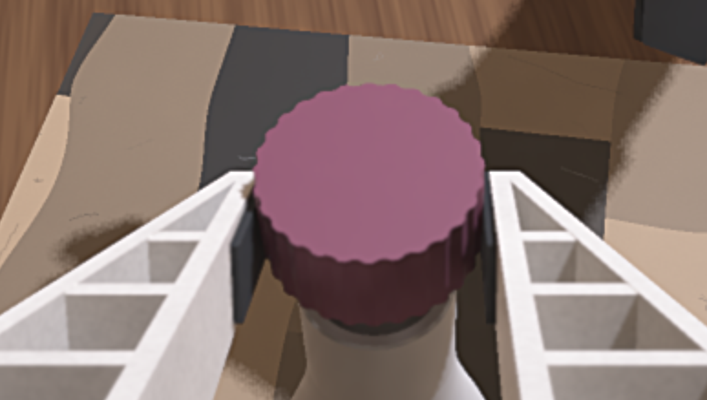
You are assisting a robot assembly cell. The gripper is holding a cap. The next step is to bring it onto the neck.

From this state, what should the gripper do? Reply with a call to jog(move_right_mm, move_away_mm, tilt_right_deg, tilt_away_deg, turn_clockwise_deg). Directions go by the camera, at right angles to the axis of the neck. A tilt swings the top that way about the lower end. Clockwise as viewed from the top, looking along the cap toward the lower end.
jog(0.0, 0.4, 0, 0, 0)

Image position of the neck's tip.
[376, 279]

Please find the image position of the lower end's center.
[373, 232]

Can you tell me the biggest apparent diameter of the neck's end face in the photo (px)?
158

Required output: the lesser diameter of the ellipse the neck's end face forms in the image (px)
131

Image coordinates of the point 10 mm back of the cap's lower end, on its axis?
[369, 178]

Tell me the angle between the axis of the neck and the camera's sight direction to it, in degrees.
35

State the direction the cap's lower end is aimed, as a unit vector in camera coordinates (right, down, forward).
[0.01, 0.68, 0.73]

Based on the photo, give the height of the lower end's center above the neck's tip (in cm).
1.0

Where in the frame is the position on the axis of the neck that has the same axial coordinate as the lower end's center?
[373, 229]

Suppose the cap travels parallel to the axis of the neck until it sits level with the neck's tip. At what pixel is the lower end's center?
[376, 282]
